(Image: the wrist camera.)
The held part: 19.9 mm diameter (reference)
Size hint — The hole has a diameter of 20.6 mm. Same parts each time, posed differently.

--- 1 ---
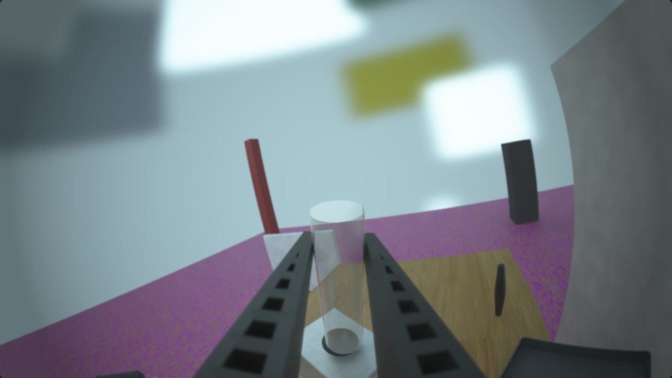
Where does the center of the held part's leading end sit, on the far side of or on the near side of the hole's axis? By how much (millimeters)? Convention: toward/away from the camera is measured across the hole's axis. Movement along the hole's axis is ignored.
2.3 mm to the near side

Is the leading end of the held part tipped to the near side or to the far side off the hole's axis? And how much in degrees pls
0°

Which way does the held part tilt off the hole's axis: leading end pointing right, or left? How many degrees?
2° right
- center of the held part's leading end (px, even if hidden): (344, 340)

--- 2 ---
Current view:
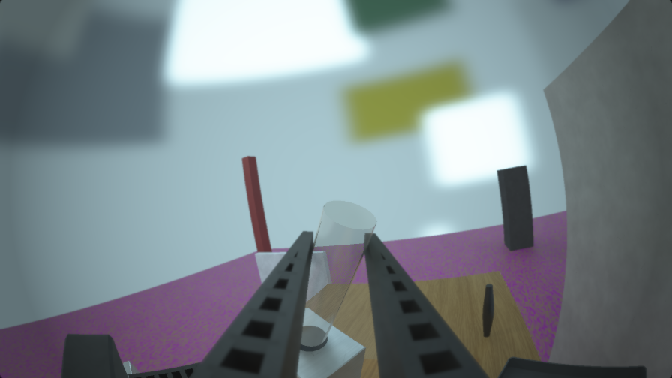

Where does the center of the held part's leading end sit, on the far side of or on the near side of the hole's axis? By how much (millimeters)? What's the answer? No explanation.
0.2 mm to the near side

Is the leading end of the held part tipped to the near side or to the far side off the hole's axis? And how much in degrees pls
11° to the far side

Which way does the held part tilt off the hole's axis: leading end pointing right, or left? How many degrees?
12° left
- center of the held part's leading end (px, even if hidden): (308, 332)

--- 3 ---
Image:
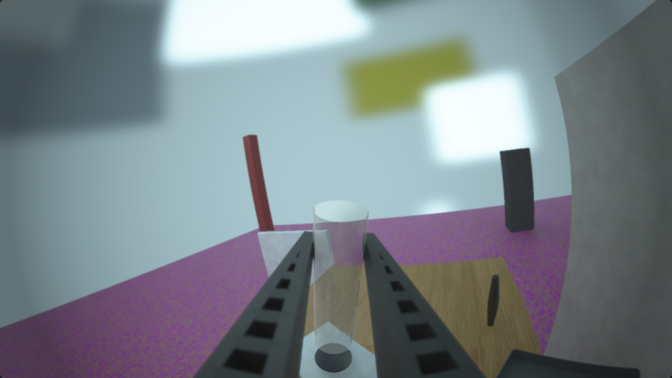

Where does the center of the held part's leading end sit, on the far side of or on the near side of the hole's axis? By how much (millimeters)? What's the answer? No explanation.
5.0 mm to the far side

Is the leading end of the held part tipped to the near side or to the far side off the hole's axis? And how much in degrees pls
0°

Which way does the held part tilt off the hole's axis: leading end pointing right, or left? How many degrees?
1° left
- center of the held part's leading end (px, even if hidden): (333, 340)

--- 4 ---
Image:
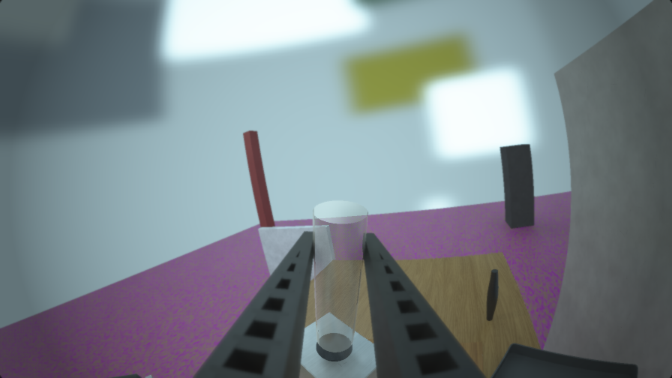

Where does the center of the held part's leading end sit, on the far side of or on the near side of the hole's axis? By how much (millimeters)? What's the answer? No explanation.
0.0 mm

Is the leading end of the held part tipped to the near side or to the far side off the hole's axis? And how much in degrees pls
0°

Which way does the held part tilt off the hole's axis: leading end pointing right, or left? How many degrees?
0°
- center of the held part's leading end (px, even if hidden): (335, 338)
